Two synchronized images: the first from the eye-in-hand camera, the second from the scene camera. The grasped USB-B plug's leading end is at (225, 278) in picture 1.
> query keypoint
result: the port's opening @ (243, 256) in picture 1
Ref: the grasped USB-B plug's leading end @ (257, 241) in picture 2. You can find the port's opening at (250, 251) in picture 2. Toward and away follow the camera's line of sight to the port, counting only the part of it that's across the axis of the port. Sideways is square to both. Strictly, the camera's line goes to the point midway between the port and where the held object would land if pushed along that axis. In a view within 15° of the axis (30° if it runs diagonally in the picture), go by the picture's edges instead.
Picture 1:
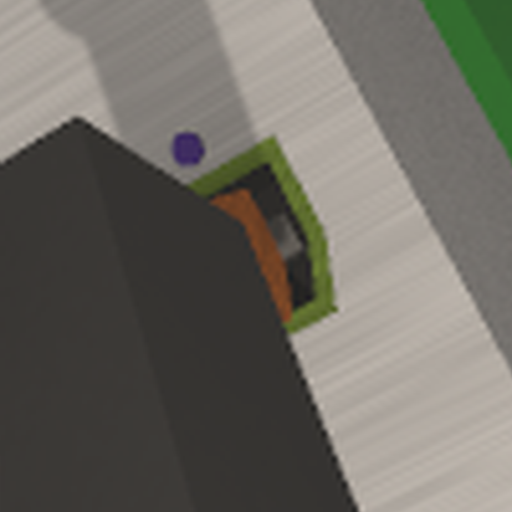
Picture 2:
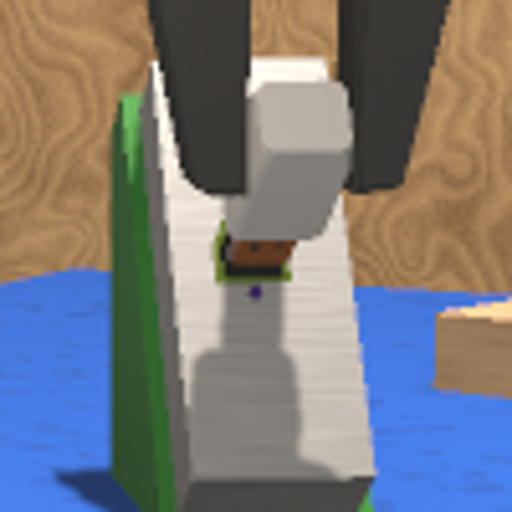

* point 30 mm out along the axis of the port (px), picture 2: (287, 152)
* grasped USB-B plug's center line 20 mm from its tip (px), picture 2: (281, 176)
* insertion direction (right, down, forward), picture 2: [0.06, 0.42, 0.91]
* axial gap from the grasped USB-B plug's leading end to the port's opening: 1.7 mm
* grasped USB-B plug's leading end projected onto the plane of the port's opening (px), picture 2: (255, 247)
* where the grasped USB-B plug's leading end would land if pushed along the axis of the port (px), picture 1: (239, 274)
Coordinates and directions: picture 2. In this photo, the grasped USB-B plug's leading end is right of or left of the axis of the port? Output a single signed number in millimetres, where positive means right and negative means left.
0.4
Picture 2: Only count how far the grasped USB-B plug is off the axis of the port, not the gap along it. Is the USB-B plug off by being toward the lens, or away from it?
Away from the lens, 1.0 mm.
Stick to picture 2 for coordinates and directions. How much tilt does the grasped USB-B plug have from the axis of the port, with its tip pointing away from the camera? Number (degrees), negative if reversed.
0
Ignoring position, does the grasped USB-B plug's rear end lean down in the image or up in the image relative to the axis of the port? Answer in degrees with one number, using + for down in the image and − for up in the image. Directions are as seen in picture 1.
0
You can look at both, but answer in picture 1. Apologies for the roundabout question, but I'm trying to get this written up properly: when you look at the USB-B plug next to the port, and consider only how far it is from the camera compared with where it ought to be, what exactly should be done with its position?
Move it closer to the camera
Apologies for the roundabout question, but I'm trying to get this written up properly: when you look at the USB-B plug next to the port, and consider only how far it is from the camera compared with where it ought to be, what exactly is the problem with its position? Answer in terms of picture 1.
It's too far from the camera
